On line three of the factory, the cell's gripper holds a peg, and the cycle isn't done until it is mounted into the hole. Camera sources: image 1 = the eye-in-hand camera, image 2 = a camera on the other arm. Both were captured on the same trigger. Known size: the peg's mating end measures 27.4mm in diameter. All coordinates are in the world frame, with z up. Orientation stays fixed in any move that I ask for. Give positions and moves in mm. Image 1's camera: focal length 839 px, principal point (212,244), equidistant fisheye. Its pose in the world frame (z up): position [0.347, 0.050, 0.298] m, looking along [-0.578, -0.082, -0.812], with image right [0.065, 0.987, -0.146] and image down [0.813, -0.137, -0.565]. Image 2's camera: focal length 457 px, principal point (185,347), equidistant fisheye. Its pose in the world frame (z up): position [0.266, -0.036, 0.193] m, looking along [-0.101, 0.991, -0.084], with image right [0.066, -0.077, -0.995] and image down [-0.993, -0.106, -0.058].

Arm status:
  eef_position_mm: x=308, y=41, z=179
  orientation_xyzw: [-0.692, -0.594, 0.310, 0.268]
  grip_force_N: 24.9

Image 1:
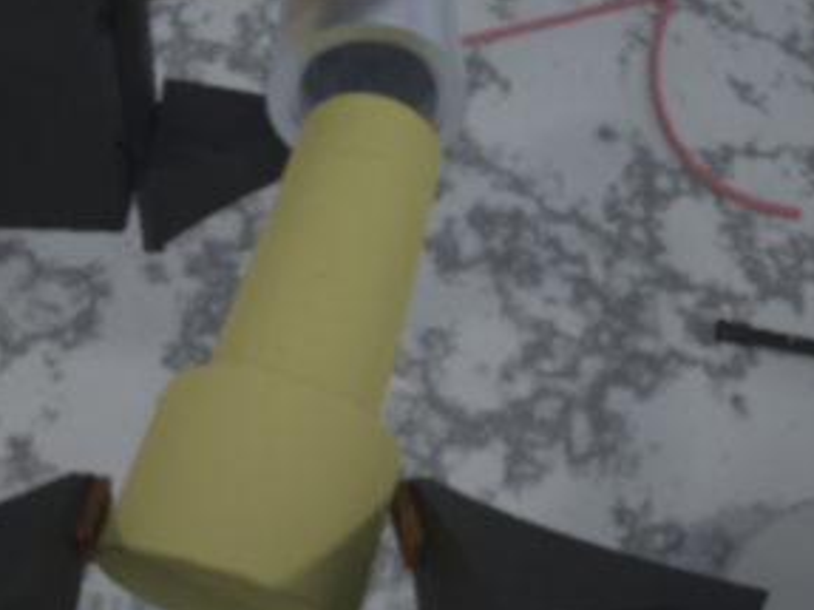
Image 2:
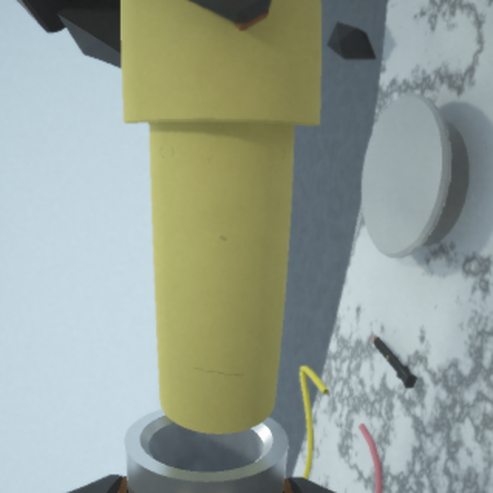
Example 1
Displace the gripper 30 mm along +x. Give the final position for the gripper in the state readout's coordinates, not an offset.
x=338, y=41, z=179
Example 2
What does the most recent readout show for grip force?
24.9 N
